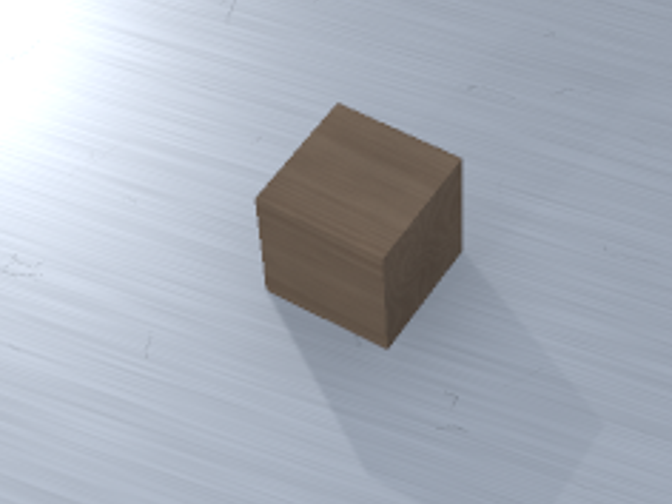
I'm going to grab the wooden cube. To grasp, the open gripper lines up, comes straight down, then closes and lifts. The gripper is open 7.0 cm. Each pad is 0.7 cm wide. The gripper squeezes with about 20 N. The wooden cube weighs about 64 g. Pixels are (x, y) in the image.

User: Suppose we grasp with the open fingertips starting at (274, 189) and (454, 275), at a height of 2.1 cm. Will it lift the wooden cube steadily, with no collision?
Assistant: Yes
